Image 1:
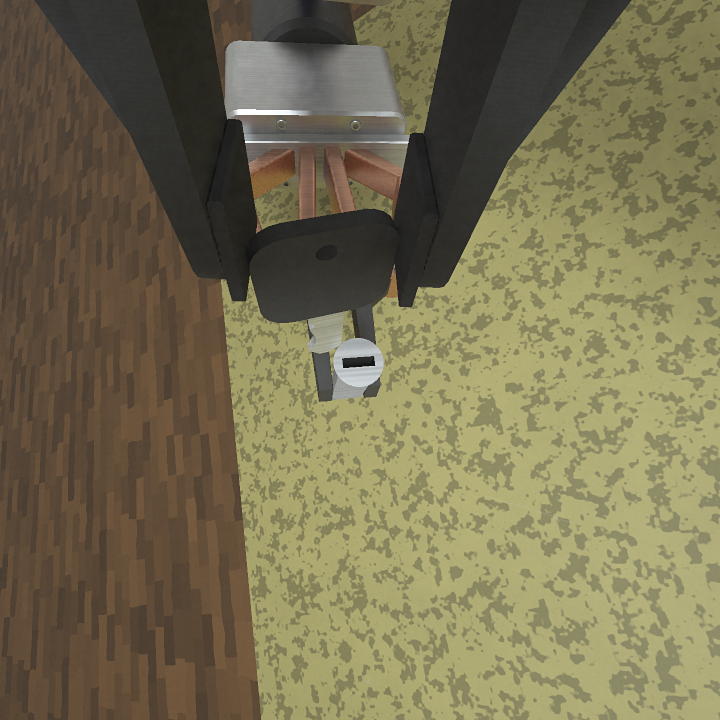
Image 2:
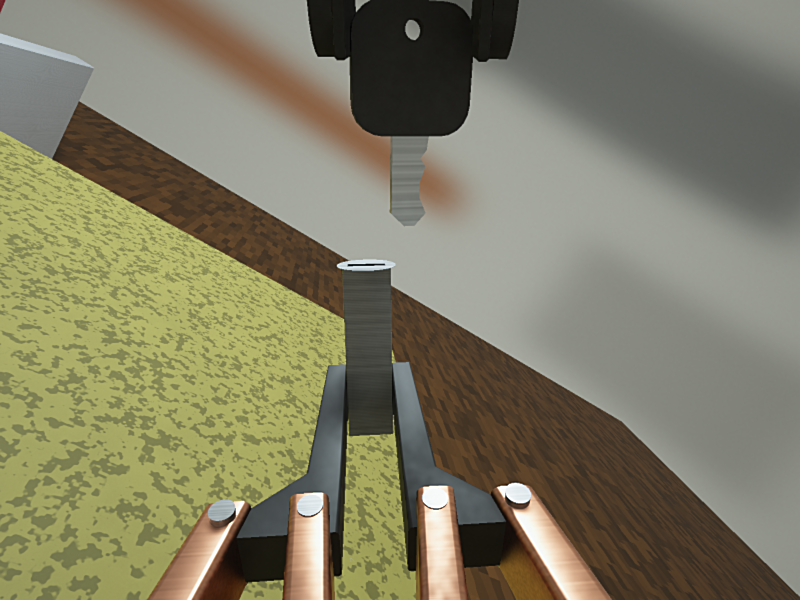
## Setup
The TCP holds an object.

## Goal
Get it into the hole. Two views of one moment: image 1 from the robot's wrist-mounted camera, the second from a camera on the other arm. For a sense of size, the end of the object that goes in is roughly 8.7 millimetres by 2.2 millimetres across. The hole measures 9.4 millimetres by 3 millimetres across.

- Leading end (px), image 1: (323, 348)
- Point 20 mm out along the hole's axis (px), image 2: (364, 182)
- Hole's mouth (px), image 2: (366, 265)
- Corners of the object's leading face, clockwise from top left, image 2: (401, 224), (412, 223), (414, 225), (403, 226)
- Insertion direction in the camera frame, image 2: [0.01, 0.97, 0.26]
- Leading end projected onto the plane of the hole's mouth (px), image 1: (322, 358)
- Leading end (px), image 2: (408, 224)
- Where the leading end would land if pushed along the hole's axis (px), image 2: (408, 265)
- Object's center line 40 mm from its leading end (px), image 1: (324, 252)
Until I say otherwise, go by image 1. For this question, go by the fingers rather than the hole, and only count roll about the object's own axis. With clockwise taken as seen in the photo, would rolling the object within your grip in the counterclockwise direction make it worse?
Yes
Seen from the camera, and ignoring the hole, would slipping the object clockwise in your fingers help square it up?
Yes
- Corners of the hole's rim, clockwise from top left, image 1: (342, 358), (374, 356), (375, 365), (343, 368)
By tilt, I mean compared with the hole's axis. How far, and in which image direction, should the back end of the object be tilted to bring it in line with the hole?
4° to the right
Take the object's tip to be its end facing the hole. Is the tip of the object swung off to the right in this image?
Yes.
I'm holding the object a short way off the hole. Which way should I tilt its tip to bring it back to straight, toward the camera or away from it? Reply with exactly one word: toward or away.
away
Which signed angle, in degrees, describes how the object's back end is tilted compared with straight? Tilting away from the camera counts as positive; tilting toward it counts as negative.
+7°
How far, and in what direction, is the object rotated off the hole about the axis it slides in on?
9 degrees counterclockwise
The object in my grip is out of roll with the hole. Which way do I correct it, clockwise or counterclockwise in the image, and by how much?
Clockwise, by 9°.
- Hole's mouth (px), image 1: (358, 362)
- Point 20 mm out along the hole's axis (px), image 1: (368, 340)
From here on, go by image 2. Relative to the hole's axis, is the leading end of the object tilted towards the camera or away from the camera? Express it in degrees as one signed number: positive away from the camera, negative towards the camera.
+8
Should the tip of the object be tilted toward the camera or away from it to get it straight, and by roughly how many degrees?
Toward the camera, 8°
